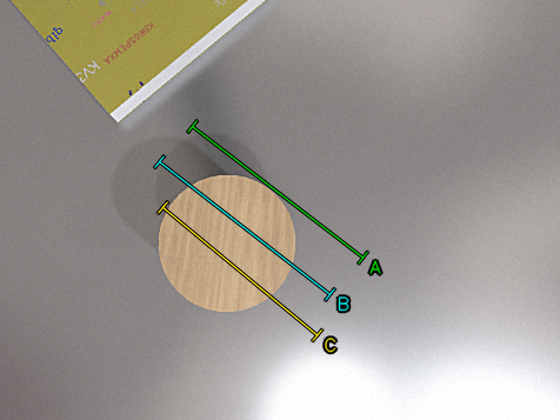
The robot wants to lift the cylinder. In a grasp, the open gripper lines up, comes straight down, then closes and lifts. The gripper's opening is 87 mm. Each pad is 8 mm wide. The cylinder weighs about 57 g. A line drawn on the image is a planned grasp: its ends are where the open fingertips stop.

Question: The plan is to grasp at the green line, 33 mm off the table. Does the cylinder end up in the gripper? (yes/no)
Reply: no
